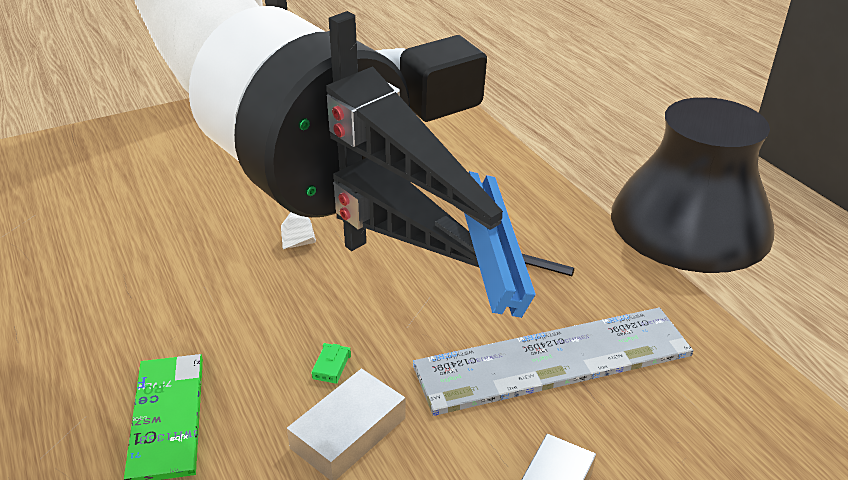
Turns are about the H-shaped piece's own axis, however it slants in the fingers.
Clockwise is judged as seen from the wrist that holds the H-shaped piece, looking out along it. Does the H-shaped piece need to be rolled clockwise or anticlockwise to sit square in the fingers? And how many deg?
Clockwise, 20°
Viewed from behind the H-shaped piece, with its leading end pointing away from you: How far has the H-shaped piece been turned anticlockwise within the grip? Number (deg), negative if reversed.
+20
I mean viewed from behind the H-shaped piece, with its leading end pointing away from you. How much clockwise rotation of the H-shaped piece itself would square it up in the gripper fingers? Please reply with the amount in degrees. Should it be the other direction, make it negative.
+20
